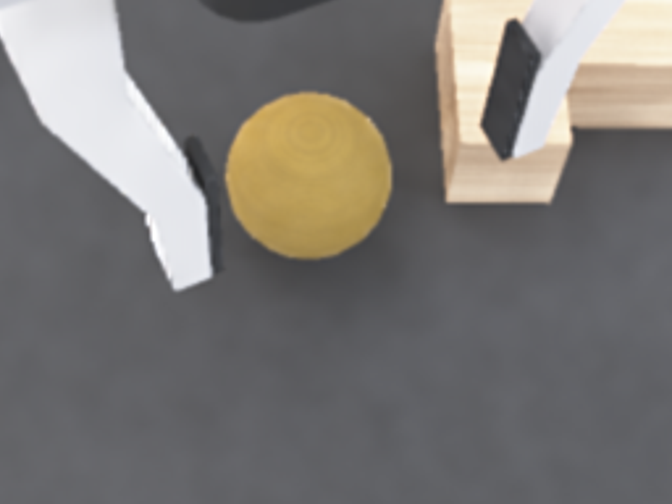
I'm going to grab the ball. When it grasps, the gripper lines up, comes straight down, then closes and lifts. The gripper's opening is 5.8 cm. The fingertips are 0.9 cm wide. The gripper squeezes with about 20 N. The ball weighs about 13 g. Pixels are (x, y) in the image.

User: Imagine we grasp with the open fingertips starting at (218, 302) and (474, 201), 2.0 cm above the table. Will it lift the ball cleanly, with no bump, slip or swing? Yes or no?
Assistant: No
